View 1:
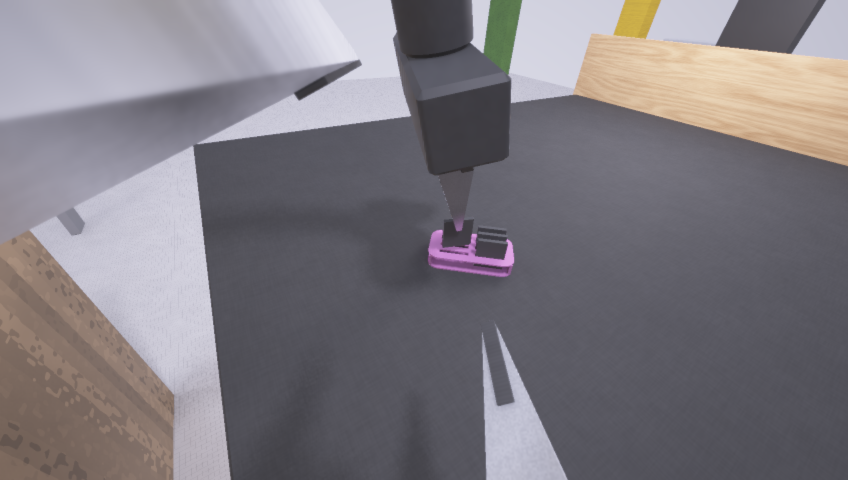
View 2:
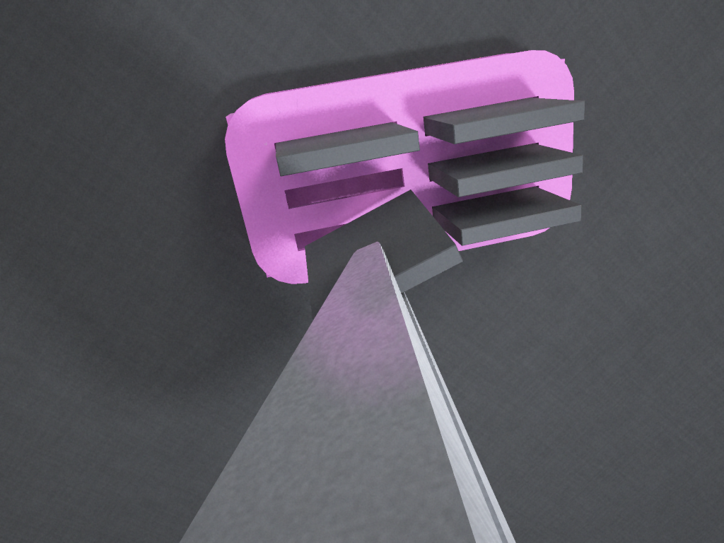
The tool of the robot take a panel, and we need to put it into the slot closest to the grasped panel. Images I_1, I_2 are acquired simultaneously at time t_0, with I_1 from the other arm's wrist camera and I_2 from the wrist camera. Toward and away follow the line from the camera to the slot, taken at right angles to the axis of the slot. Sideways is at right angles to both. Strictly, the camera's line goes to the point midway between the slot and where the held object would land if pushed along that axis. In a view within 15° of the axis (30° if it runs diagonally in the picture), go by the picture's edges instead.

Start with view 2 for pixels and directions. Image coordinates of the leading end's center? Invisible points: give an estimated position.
(360, 224)
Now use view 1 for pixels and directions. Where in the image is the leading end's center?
(456, 245)
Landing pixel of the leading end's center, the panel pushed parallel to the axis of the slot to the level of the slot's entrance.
(455, 250)
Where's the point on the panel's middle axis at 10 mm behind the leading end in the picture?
(456, 238)
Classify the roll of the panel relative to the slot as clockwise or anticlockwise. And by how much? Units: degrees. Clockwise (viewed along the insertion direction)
Anticlockwise, 19°
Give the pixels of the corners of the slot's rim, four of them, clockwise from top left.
(439, 248), (468, 252), (468, 255), (439, 251)
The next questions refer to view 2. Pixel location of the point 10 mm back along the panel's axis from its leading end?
(366, 239)
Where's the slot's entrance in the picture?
(353, 231)
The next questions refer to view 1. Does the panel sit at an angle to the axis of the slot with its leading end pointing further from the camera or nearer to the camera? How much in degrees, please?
Further, 5°
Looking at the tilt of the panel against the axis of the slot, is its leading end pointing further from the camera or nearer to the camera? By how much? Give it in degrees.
Further, 5°
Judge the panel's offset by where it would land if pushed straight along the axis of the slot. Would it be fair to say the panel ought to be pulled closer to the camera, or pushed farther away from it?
pulled
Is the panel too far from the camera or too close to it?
Too far from the camera, by 4 mm.
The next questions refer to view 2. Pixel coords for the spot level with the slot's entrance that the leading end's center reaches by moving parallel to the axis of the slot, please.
(356, 217)
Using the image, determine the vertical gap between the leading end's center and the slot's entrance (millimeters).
7 mm
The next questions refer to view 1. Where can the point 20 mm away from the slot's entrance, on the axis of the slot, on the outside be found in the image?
(455, 237)
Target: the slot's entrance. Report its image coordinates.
(453, 252)
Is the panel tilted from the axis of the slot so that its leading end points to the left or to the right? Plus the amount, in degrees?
Right, 2°
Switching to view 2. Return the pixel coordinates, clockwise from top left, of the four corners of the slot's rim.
(294, 233), (407, 211), (409, 228), (298, 251)
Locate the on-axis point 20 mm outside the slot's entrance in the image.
(365, 255)
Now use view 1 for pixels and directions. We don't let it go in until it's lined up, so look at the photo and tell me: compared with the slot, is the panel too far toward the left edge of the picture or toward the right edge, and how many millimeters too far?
Toward the right edge, 2 mm
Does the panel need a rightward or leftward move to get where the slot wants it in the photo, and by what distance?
Leftward, 2 mm
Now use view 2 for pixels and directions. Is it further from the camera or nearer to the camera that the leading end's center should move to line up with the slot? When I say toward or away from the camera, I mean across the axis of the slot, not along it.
Further
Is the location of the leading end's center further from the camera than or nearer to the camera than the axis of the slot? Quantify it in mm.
Nearer, 3 mm
